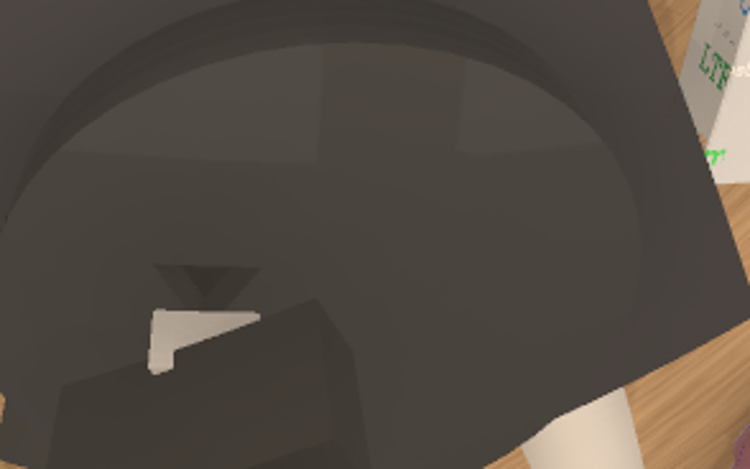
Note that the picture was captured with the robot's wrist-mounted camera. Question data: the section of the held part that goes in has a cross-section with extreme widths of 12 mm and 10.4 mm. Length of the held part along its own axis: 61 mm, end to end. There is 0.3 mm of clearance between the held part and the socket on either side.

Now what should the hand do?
It's lined up and straight, so slide it straight in.

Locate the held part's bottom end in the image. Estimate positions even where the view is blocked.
[205, 332]

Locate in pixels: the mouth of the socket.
[206, 289]

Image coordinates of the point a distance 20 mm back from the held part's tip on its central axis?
[203, 458]

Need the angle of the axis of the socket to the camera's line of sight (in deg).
41°

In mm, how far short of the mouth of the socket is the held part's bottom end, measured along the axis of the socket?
8.0 mm

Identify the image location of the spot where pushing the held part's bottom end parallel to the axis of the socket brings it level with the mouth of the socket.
[206, 289]

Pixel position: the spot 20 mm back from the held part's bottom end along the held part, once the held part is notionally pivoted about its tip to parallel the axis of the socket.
[202, 458]

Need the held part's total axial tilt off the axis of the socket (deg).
0°
